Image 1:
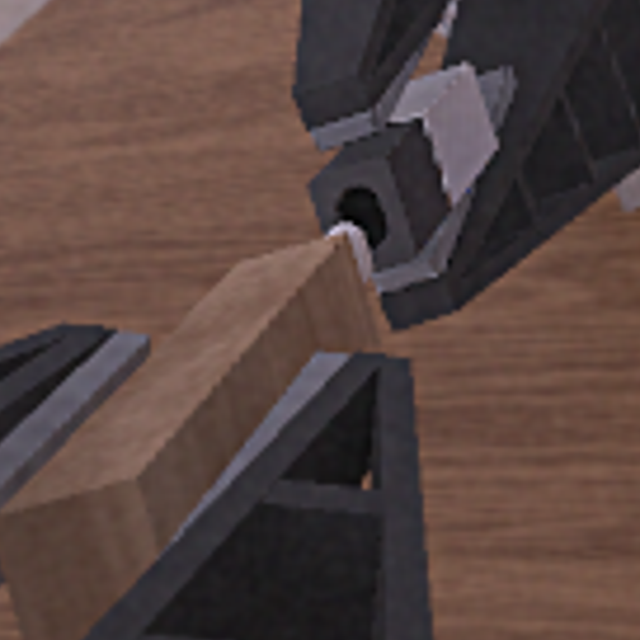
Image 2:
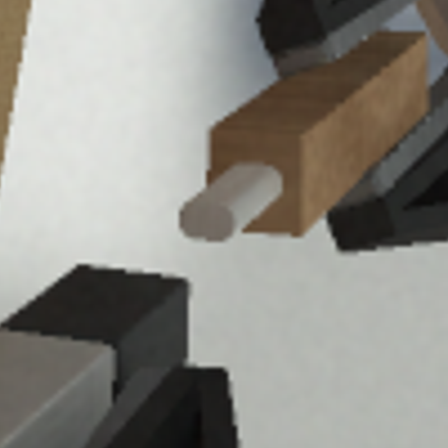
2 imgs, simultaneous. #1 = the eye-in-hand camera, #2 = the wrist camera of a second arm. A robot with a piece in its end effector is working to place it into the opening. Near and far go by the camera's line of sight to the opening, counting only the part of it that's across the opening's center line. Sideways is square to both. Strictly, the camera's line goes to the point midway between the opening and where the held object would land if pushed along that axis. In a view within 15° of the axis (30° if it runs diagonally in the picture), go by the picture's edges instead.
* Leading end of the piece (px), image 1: [350, 254]
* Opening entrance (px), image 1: [362, 219]
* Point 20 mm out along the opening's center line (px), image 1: [255, 344]
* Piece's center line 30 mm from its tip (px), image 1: [151, 494]
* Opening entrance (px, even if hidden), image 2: [130, 319]
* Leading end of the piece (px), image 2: [206, 222]
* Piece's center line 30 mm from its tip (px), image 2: [361, 93]
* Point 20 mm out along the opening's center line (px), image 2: [261, 205]
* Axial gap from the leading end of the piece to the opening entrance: 9.6 mm
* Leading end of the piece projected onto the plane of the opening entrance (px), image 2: [139, 278]
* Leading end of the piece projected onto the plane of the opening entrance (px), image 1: [394, 201]
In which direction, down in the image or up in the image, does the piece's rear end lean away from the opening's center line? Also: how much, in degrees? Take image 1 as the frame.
0.0°
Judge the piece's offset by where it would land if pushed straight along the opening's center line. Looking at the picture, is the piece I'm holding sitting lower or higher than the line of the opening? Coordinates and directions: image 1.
higher
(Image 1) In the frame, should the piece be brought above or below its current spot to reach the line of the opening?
Below
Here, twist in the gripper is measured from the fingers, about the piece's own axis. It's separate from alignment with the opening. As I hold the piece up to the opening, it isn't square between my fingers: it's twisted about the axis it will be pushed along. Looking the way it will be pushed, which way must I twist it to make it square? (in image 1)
Clockwise
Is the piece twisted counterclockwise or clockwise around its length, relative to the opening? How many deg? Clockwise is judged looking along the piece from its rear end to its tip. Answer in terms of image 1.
Clockwise, 1.8°
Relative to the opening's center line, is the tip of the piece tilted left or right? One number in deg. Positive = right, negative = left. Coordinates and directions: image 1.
0.0
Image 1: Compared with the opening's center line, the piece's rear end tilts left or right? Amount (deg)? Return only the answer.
0.0°
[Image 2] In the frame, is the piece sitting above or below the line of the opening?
Above
